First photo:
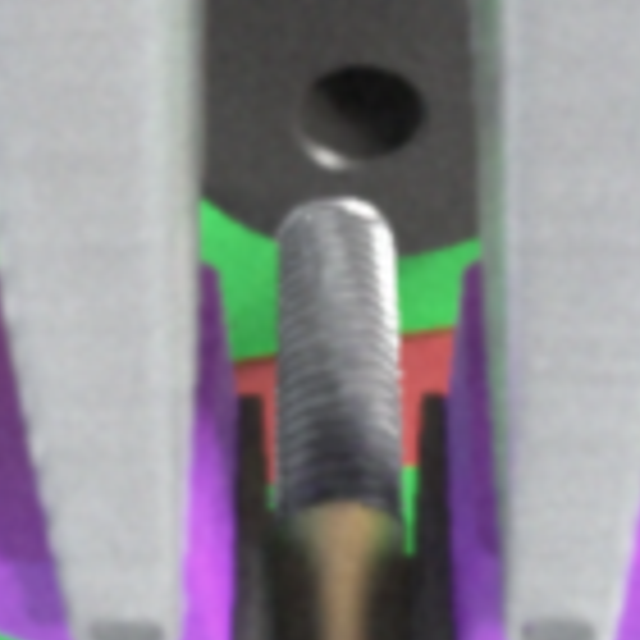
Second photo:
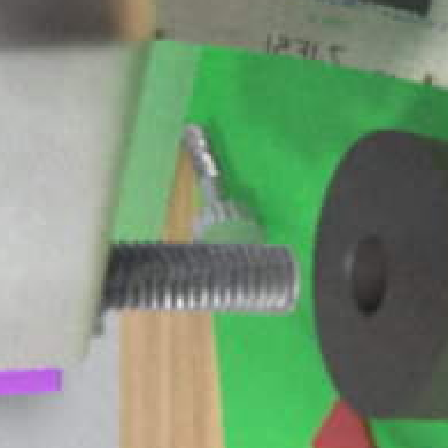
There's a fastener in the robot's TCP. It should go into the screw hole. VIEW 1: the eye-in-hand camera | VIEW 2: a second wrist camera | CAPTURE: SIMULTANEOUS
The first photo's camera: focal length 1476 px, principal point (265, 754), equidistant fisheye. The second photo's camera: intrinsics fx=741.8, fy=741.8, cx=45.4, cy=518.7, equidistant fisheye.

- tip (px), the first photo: (333, 237)
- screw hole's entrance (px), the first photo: (360, 119)
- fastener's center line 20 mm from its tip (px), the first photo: (337, 383)
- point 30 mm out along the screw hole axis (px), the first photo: (365, 323)
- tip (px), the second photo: (287, 280)
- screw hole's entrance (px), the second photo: (364, 274)
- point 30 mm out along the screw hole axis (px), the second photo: (184, 261)
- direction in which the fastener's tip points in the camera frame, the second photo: [1.00, -0.05, 0.07]
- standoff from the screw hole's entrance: 10.1 mm
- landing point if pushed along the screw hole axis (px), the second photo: (341, 284)
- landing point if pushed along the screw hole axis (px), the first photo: (333, 174)
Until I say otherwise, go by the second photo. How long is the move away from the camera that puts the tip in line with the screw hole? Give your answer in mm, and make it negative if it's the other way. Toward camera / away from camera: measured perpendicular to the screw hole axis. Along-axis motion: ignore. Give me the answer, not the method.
-8.0
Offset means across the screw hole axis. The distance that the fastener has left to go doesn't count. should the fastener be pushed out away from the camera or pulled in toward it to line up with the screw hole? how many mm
pulled in toward the camera, 8.0 mm
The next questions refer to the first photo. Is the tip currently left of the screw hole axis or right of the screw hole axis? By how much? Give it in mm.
3.0 mm left
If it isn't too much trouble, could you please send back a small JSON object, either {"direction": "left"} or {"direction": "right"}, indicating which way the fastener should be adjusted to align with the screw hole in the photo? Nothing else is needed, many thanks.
{"direction": "right"}
